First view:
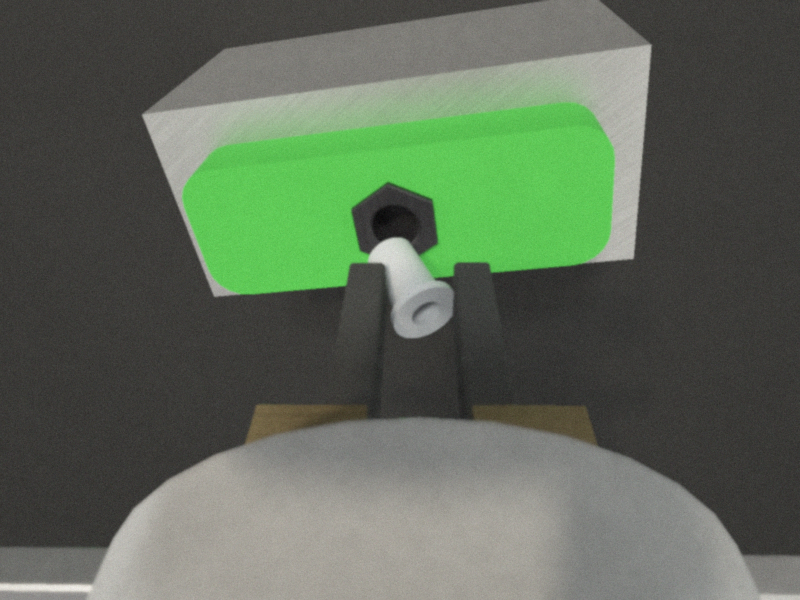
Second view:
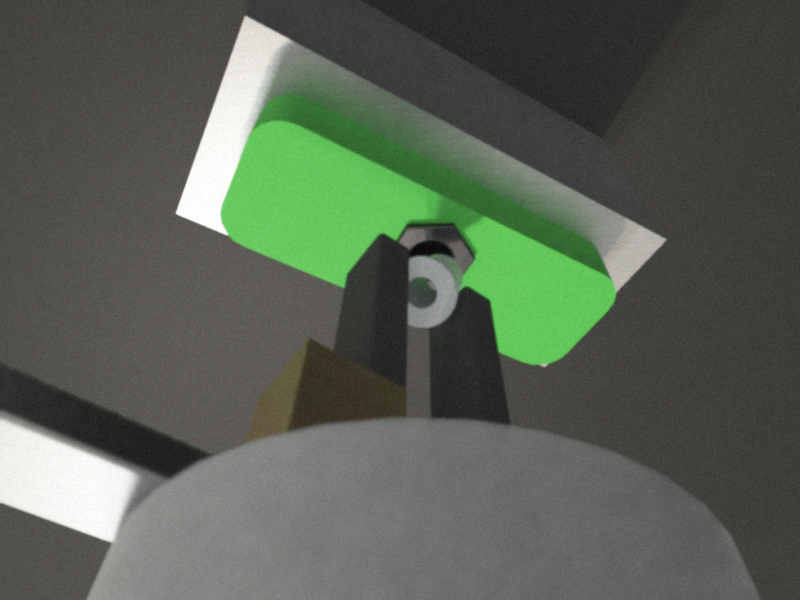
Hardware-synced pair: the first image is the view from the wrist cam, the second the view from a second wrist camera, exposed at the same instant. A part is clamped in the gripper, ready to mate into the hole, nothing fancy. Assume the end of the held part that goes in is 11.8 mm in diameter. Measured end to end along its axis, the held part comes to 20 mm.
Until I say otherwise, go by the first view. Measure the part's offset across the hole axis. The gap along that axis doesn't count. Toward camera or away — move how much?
2.7 mm toward the camera.
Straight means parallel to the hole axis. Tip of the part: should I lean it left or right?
Right.
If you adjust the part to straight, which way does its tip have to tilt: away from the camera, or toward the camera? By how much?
Away from the camera, 8 degrees
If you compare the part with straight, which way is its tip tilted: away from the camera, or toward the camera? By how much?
Toward the camera, 8 degrees
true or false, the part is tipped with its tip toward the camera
true
